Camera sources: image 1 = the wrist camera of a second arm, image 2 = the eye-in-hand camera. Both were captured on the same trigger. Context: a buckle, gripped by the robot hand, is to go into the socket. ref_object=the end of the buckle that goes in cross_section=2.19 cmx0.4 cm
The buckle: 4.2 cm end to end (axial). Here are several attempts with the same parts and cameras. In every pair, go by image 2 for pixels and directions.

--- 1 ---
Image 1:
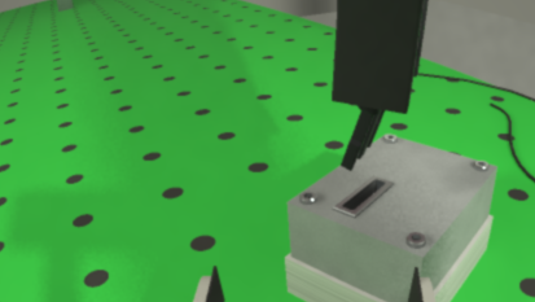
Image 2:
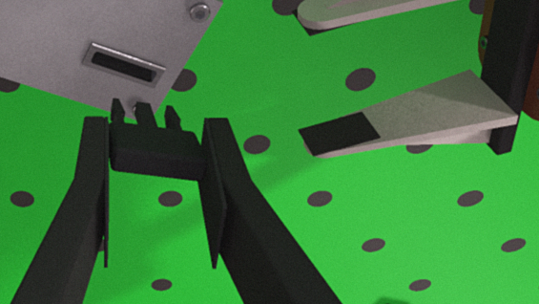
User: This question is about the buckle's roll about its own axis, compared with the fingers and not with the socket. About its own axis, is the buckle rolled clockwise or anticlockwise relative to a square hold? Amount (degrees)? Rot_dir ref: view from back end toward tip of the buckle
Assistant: clockwise, 9°

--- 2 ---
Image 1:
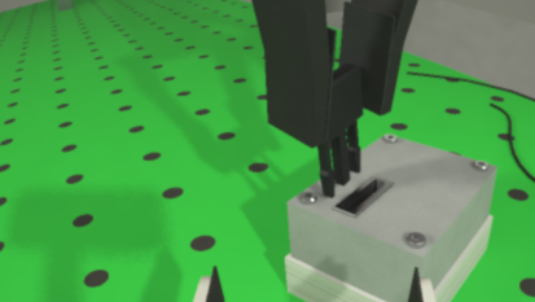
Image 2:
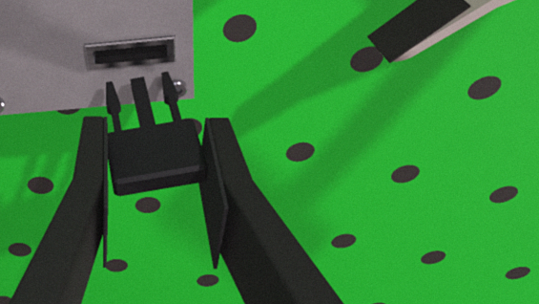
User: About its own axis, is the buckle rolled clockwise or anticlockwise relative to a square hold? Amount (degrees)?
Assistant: anticlockwise, 8°

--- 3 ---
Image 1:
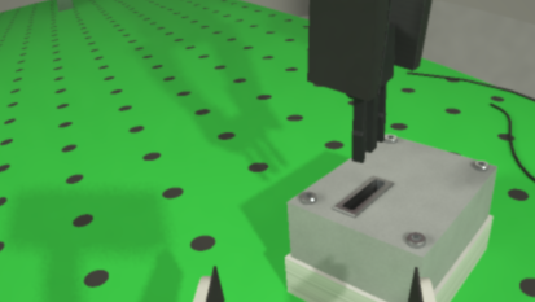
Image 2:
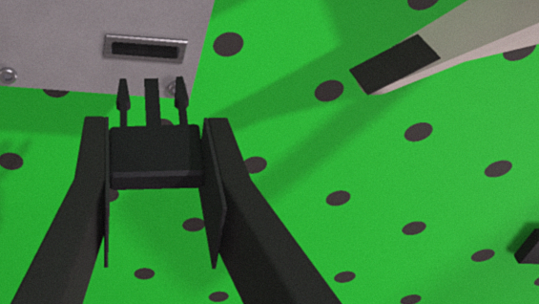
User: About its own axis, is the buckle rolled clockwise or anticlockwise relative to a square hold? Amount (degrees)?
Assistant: anticlockwise, 4°

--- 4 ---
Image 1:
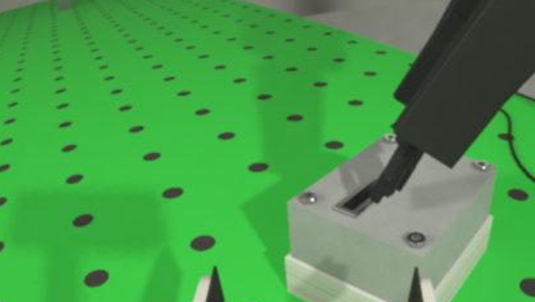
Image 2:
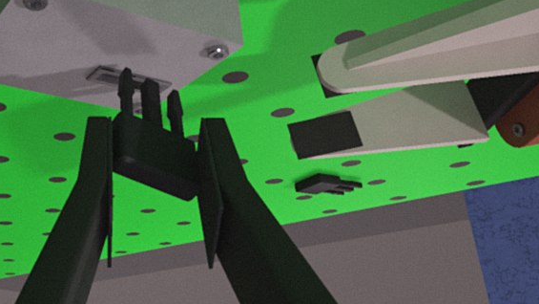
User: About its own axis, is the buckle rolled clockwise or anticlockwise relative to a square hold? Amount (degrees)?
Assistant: clockwise, 29°

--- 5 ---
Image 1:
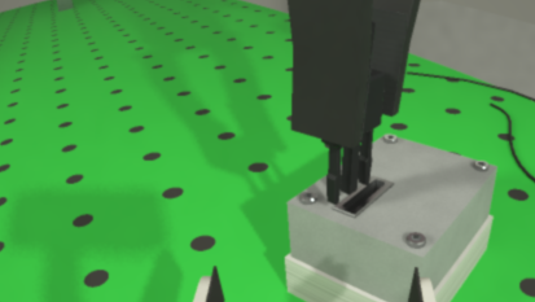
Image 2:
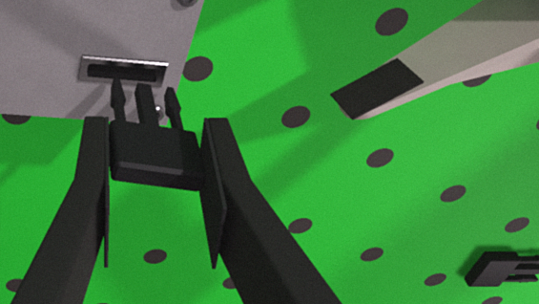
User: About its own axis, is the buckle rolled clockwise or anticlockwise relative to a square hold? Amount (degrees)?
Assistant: clockwise, 13°
